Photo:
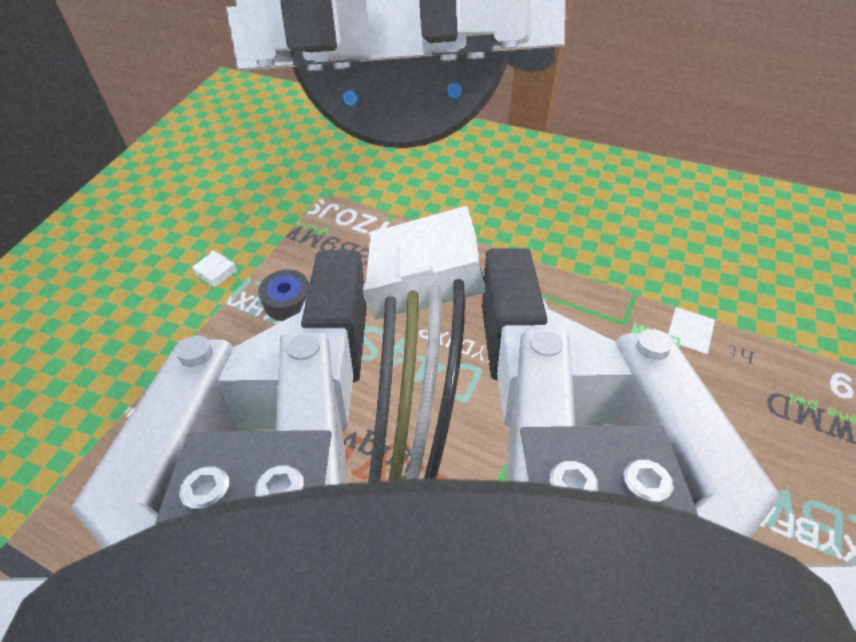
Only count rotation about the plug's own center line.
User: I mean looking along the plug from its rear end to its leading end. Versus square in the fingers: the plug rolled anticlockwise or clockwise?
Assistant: anticlockwise

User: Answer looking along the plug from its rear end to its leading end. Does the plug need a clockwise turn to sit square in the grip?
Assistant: yes

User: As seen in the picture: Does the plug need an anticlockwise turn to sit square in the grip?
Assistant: no

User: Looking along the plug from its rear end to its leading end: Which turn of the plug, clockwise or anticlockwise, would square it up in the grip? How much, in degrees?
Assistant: clockwise, 17°
